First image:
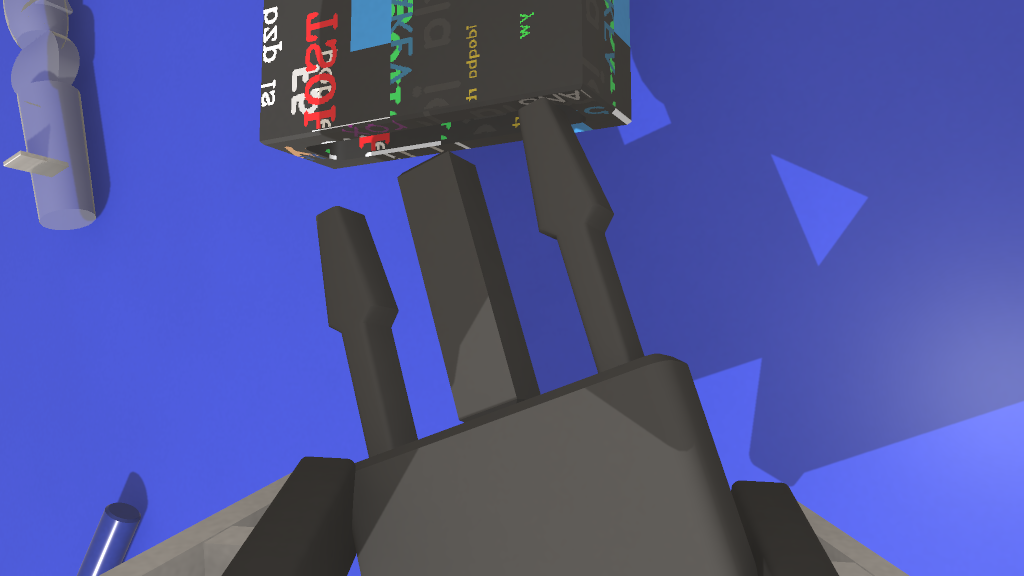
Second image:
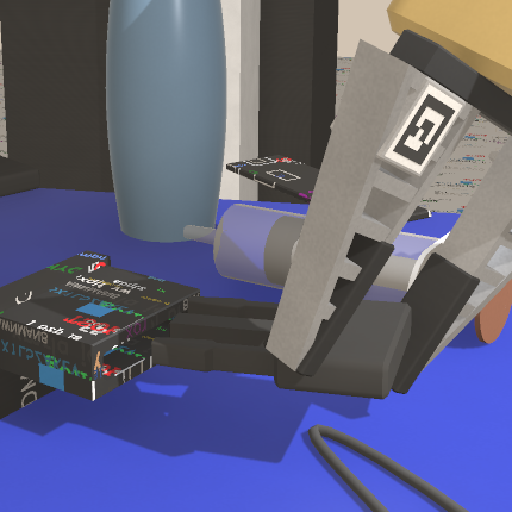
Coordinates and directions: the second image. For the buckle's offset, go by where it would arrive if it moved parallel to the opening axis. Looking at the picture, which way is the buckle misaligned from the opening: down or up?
Up
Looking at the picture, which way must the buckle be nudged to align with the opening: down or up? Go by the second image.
Down
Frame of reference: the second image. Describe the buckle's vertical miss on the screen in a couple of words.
Too far up
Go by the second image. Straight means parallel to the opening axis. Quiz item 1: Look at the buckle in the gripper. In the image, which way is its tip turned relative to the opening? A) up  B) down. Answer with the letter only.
B
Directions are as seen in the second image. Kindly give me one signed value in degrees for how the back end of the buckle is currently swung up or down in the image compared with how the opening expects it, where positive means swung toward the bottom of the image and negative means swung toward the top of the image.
-11°
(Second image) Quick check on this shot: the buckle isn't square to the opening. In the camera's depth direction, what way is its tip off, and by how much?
Toward the camera, 15°
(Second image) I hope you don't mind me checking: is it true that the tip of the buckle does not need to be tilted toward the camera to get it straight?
Yes
